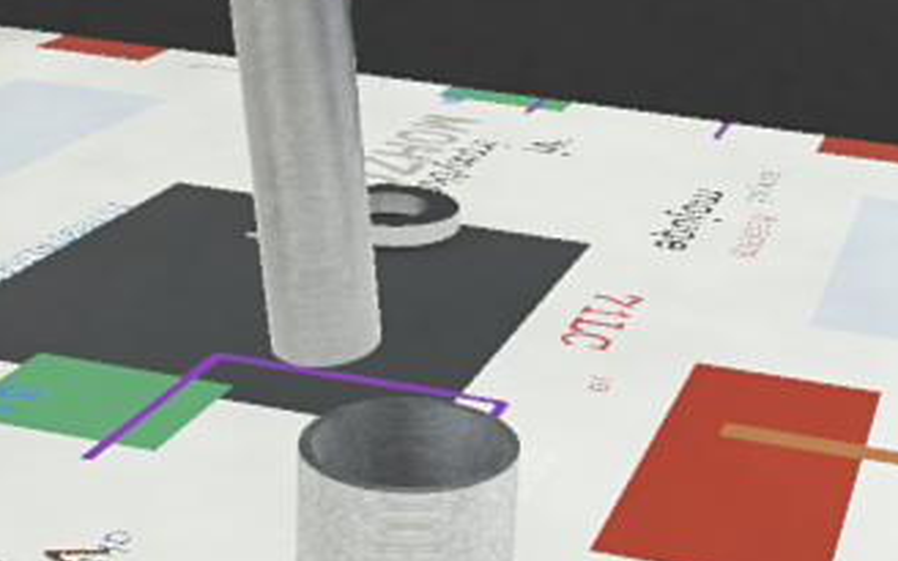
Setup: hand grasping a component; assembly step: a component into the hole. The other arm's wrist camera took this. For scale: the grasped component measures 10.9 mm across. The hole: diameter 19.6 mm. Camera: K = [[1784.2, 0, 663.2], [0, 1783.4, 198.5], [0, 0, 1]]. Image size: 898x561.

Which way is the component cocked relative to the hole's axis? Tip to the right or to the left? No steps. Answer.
Right
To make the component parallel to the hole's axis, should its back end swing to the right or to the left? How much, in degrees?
6° right
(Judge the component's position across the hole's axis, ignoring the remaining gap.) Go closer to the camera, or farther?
Closer.
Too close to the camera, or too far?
Too far.
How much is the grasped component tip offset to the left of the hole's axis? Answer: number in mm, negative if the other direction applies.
9
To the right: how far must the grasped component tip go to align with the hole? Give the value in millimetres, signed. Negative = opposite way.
9
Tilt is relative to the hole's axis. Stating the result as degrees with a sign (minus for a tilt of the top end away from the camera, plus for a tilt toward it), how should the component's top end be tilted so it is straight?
-6°
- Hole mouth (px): x=410, y=442
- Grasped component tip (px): x=326, y=340
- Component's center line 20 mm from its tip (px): x=307, y=158
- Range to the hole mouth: 18.3 cm
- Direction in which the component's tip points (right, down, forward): [0.02, 0.91, 0.41]
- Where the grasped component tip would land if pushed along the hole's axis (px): x=324, y=419
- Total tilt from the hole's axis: 9°
